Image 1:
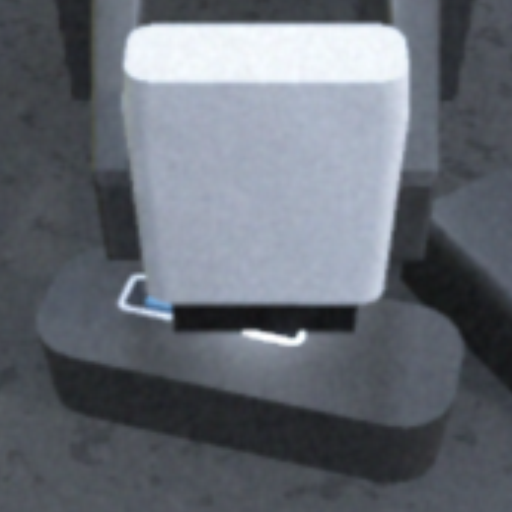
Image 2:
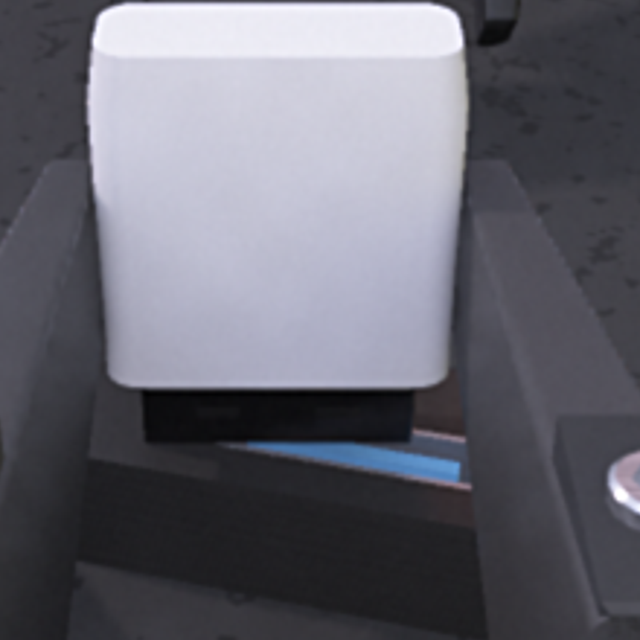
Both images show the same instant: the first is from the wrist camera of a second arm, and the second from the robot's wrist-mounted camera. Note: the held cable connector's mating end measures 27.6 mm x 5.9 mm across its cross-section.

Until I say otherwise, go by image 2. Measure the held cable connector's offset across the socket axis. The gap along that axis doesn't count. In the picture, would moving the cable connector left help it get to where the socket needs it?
No

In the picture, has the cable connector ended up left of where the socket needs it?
Yes

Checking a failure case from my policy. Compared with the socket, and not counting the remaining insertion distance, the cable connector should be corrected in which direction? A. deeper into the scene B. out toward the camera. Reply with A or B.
B

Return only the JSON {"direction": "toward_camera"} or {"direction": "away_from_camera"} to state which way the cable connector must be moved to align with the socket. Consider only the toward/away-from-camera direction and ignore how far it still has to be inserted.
{"direction": "toward_camera"}

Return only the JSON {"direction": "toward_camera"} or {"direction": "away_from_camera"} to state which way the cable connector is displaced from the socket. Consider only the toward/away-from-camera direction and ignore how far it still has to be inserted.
{"direction": "away_from_camera"}

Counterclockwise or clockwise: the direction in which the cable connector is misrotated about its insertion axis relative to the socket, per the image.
counterclockwise

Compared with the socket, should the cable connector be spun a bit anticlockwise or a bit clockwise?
clockwise
